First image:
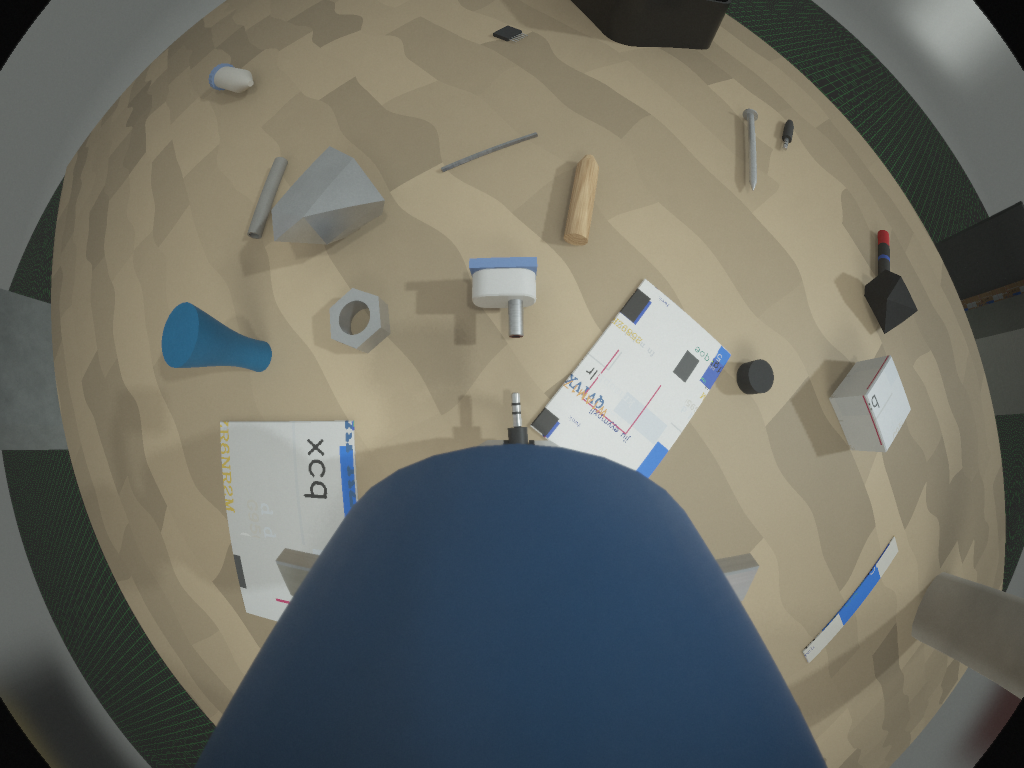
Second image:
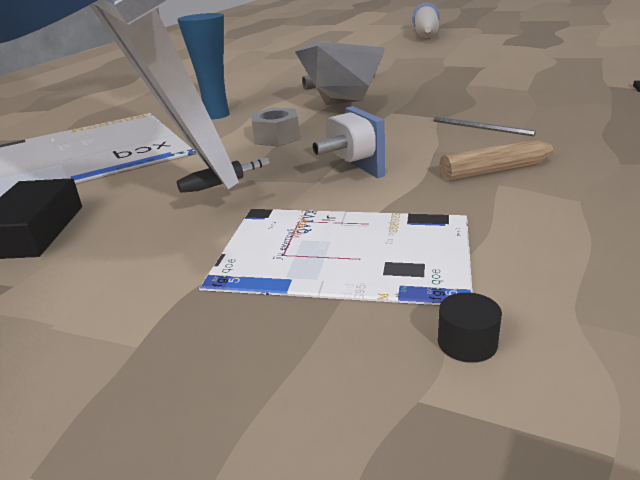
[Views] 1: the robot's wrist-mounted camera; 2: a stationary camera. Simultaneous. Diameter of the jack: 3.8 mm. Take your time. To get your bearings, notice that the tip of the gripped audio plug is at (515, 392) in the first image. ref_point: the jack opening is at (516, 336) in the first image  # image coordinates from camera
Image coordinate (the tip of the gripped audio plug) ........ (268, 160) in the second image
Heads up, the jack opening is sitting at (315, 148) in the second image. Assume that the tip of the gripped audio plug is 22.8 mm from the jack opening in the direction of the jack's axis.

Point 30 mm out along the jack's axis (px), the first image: (517, 410)
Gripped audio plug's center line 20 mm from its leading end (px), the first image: (518, 442)
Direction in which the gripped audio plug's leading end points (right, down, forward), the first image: [-0.06, -0.99, 0.09]
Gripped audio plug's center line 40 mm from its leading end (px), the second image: (180, 186)
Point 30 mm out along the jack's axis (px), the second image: (254, 164)
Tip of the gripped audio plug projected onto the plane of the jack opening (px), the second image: (314, 149)
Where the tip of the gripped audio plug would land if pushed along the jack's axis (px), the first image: (514, 336)

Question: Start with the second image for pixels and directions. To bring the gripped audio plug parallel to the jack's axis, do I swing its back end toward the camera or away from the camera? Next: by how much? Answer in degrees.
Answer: Away, 3°

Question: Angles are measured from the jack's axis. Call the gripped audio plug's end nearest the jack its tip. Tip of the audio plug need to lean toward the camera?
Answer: Yes

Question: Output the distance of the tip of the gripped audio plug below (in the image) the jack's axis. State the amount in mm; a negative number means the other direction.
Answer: 0.1

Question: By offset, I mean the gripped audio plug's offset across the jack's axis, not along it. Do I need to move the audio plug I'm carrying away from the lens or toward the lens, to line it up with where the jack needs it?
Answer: I need to move it toward the lens.

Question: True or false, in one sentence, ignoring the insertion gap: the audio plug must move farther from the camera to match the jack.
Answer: False, it must not move farther from the camera.

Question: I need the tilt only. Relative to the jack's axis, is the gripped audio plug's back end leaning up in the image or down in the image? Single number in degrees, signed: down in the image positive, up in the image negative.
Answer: 1

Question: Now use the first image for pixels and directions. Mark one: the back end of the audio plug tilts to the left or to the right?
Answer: right
